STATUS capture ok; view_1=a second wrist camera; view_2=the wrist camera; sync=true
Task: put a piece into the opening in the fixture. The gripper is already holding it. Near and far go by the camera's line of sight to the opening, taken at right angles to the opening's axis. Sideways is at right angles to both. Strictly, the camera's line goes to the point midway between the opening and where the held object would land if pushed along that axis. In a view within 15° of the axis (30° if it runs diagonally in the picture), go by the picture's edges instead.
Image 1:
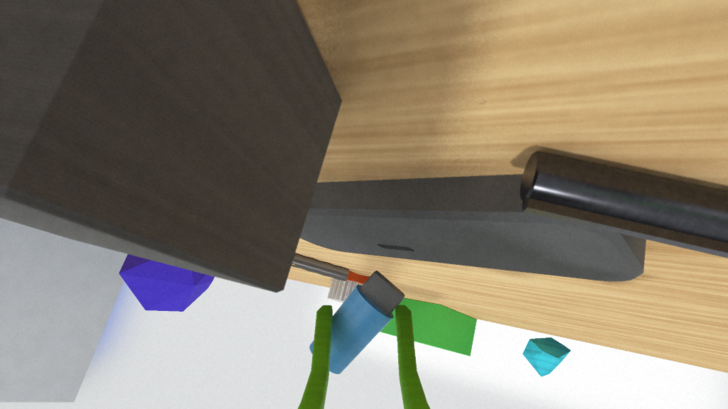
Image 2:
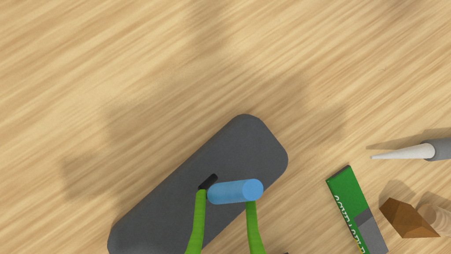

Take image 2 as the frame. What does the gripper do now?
Tilt the piece's rear end 33.0 deg left and 12.1 deg away from the camera, pivoting on its leading end. Roll it 38.0 deg counterclockwise, as seen from its rear end. Shift the piece 1.3 mm right and 1.0 mm towards the camera. Then guide it straight in.
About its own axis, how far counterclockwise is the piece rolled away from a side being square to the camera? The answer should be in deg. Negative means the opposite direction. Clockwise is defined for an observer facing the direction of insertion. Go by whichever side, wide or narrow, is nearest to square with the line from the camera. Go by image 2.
7.4
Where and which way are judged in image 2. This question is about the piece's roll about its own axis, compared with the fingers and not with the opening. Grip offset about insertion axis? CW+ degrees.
-15.4°
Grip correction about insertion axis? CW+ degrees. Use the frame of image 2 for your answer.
+15.4°
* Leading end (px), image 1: (390,283)
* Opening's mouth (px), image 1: (395,247)
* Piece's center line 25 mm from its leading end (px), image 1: (331,351)
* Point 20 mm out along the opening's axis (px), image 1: (377,322)
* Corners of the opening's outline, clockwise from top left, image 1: (375,243), (408,246), (417,251), (384,248)
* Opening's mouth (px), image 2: (207,183)
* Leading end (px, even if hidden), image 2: (210,194)
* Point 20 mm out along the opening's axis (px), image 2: (217,201)
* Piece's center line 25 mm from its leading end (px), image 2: (248,190)
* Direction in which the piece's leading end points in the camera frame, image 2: [-0.62, 0.25, 0.74]
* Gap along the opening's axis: 9.8 mm
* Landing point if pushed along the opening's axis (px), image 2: (206,186)
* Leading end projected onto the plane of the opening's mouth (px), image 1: (398,247)
